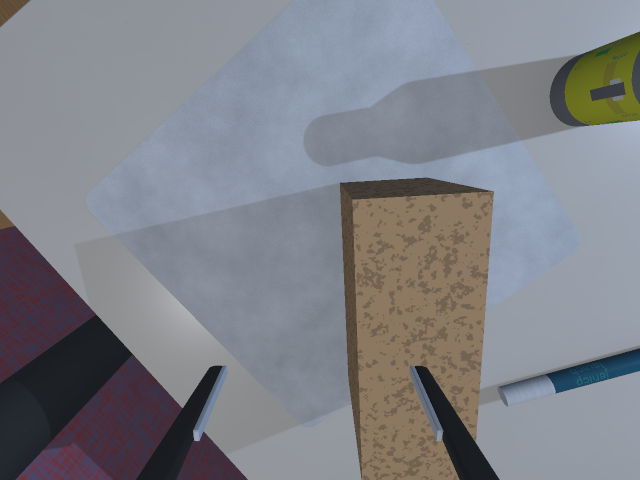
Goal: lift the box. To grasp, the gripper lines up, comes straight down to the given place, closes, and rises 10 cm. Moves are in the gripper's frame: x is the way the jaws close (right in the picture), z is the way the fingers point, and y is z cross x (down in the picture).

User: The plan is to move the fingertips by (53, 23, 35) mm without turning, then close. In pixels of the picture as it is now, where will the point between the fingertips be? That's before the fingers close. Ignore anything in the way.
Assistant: (408, 366)

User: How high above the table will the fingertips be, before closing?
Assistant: 83 mm

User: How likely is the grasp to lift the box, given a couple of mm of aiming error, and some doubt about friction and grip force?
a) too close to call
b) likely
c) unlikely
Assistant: b
